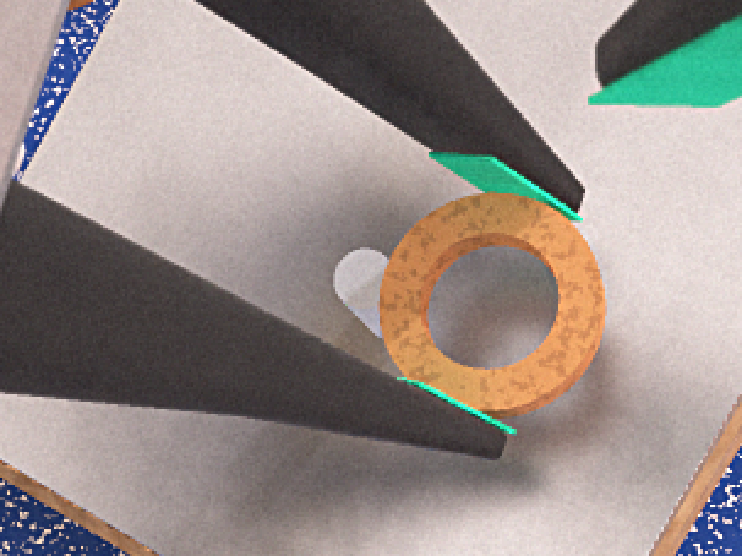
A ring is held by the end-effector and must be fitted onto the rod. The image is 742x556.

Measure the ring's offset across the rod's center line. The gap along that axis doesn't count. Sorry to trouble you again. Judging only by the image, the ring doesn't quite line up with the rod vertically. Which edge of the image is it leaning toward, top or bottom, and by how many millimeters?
Bottom, 5.9 mm

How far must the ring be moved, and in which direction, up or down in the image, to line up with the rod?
5.9 mm up

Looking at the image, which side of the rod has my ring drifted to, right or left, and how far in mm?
Right, 18.4 mm
